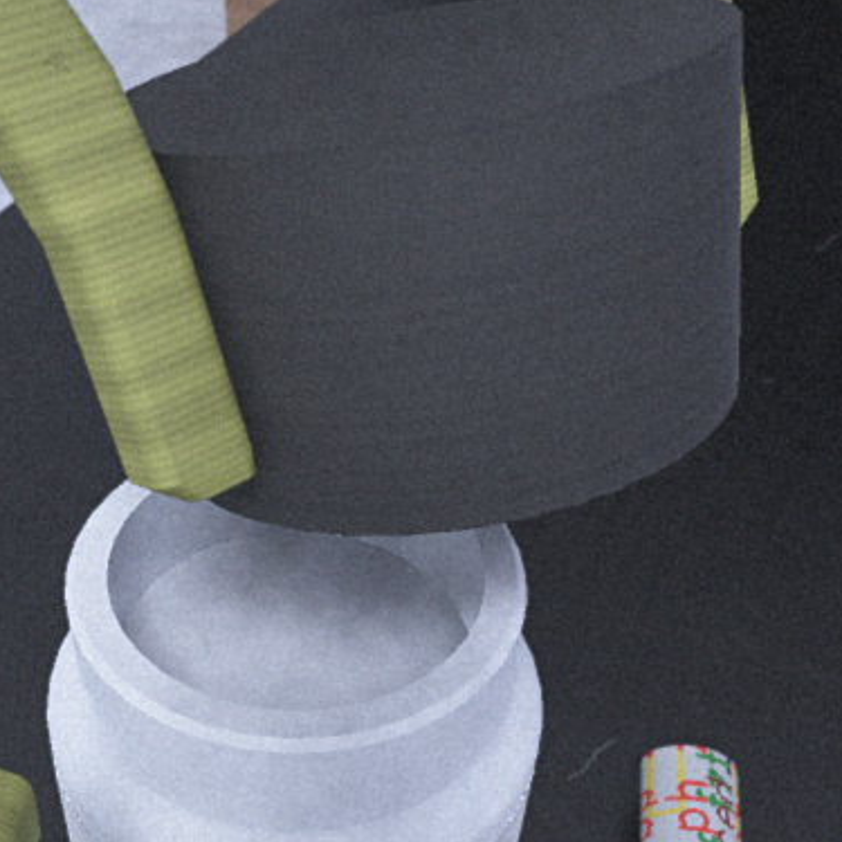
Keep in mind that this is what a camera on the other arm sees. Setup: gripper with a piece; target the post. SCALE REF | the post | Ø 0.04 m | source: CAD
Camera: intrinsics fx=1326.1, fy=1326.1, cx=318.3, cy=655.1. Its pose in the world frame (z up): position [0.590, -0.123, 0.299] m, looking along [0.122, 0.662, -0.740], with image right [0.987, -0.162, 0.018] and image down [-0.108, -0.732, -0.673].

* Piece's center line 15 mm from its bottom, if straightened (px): (463, 230)
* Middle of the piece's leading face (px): (445, 398)

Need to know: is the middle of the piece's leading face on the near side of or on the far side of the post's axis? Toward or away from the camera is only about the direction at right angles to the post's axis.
Far side

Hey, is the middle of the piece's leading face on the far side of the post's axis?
Yes
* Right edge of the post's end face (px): (517, 578)

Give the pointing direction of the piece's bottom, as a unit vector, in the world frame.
[0.14, -0.27, -0.95]
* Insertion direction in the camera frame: [-0.02, 0.67, 0.74]

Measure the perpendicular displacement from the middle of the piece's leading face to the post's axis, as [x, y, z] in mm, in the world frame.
[-12.6, -2.8, 0.0]
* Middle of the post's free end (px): (296, 565)
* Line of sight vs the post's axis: 46 degrees

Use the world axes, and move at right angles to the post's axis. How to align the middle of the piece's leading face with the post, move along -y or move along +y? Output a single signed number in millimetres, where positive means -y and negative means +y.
2.8
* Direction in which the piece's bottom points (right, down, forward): [0.16, 0.82, 0.55]

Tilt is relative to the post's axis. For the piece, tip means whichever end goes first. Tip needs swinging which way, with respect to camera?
Away from the camera.

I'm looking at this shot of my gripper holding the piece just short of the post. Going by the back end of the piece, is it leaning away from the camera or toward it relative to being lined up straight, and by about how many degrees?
Away from the camera, 14°
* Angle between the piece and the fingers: 10 degrees
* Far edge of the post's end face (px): (311, 428)

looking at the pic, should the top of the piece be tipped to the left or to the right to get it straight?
right
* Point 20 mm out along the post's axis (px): (298, 374)
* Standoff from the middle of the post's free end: 14.4 mm
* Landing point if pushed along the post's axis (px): (431, 530)
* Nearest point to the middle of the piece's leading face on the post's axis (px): (297, 433)
